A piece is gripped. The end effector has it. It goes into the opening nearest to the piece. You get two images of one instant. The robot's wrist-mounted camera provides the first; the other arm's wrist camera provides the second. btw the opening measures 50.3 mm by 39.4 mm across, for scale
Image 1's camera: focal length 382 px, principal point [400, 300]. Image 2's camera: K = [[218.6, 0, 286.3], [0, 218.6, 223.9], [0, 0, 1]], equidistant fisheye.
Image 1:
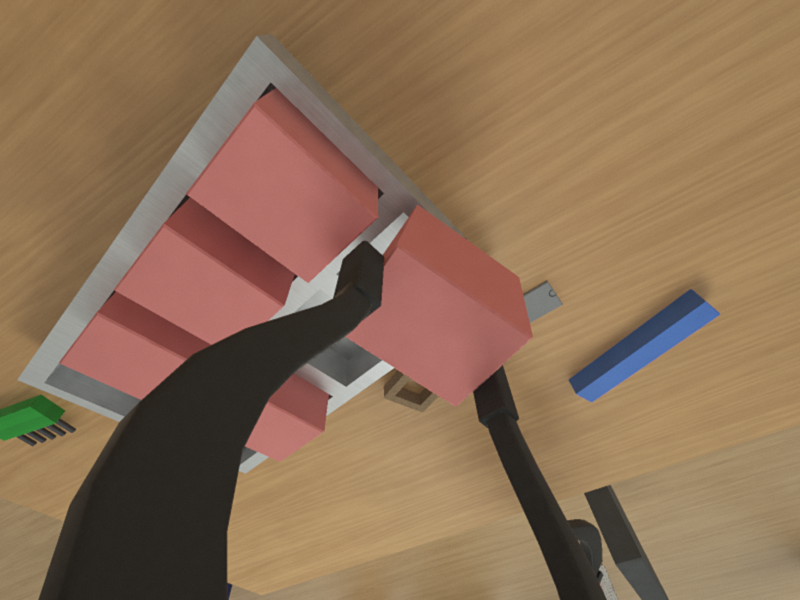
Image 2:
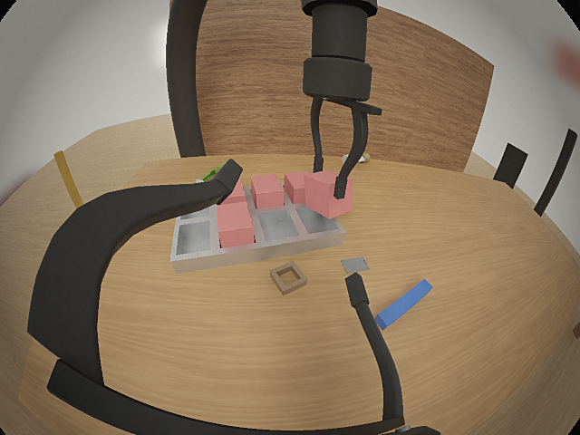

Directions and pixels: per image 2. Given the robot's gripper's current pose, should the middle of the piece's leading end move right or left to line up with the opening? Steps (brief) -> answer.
Leading end at [328, 208], opening at [315, 218]
Gap along the axis ≈ 12.5 mm
Pushed straight in, it lands at [326, 216]
Its miss has a component of 10.3 px right
Scale that way ≈ 0.79 px/mm
Offset = 10.3 / 0.79 = 13.0 mm
So: left
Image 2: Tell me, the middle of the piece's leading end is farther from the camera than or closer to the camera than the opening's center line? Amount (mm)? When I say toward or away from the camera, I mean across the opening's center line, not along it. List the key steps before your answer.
Image 2: leading end at [328, 208], opening at [315, 218]
Image 1: leading end at [440, 275], opening at [410, 281]
Let g be the gap along the axis, d the offset away from image 2's camera, and s the offset to the right in image 2
s ≈ 13.1 mm
In image 2 it looks 14.2 mm out along the axis: 0.79 g + 0.61 d - 0.02 s = 14.2
In image 1 it looks -0.5 mm out along the axis: 0.55 g - 0.83 d - 0.09 s = -0.5
Solving: g = 12.5 mm, d = 7.5 mm
So: farther, 7.5 mm
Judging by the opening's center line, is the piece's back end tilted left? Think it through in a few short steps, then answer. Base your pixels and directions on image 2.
Leading end at [328, 208]
30 mm back along its center line: [328, 185]
If it were straight, that would be at [332, 188]
The difference has a component of 4.8 px left
At about 0.85 px/mm, that's 4.8 / 0.85 = 5.6 mm
Its back end leans asin(5.6 / 30) = 11° that way, so its leading end points right
So: yes
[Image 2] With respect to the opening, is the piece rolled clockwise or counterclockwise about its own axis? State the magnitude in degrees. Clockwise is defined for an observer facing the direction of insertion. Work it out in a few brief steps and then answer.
Across its leading end, its midline runs from [317, 212] to [338, 205]
Matched to the opening, that would run from [315, 211] to [340, 206]
So it's rolled about 14° counterclockwise
So: counterclockwise, 14 degrees
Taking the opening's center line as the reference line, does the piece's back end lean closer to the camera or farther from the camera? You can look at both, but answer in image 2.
farther
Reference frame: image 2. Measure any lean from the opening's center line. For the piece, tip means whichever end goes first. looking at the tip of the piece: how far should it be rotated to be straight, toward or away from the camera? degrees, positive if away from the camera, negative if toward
+10°
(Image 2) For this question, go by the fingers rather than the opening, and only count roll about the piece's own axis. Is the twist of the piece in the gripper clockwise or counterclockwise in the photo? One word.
counterclockwise
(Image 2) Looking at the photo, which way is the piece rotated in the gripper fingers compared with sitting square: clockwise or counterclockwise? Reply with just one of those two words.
counterclockwise
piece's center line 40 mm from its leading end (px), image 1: [430, 331]
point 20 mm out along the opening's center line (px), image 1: [413, 309]
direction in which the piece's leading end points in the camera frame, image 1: [0.17, -0.47, 0.86]
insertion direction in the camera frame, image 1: [-0.05, -0.59, 0.81]
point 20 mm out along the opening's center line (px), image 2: [318, 205]
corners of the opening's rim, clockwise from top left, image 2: [294, 208], [322, 205], [338, 228], [308, 234]
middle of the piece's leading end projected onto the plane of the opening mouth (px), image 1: [436, 259]
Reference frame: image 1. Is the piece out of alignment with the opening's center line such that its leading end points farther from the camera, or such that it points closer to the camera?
farther
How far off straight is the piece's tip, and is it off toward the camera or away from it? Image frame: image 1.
10°, away from the camera
